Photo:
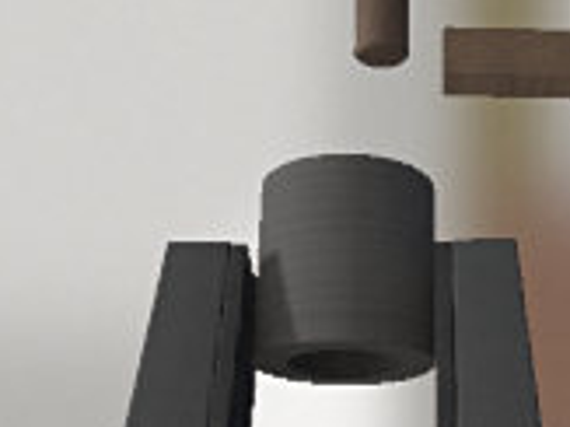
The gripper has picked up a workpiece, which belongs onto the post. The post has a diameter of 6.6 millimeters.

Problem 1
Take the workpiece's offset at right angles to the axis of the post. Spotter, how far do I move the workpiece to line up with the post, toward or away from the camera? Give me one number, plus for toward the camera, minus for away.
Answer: +1.4 mm
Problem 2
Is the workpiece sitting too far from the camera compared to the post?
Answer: Yes
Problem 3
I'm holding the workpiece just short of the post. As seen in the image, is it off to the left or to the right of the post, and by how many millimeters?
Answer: To the left, 3.6 mm
